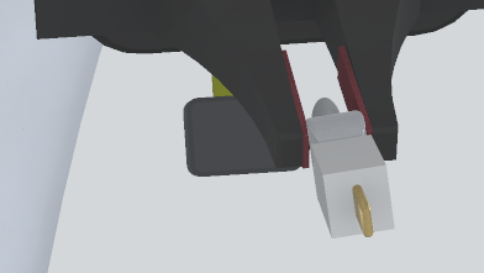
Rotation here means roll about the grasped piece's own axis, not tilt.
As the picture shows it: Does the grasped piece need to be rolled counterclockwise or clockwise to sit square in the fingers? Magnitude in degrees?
Clockwise, 6 degrees
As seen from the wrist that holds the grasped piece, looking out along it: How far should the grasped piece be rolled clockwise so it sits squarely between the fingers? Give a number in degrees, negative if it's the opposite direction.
-6
